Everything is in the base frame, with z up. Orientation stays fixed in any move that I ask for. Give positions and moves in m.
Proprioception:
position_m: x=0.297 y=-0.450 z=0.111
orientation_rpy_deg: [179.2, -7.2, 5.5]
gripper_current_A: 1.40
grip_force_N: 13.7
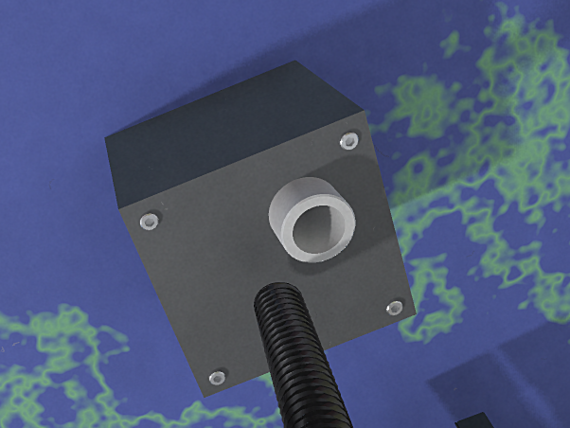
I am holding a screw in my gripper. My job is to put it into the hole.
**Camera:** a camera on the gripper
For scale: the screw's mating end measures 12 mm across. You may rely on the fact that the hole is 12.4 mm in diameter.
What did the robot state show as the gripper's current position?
x=0.297 y=-0.450 z=0.111
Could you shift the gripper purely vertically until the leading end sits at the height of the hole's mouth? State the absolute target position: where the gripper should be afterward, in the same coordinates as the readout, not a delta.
x=0.297 y=-0.450 z=0.110
